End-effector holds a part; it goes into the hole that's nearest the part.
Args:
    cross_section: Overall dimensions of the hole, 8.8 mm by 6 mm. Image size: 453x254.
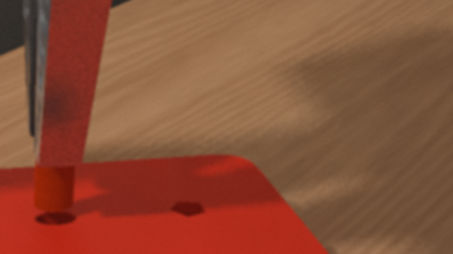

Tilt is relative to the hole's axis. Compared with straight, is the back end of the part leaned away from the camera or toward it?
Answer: Toward the camera
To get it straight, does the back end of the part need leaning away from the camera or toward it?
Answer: Away from the camera
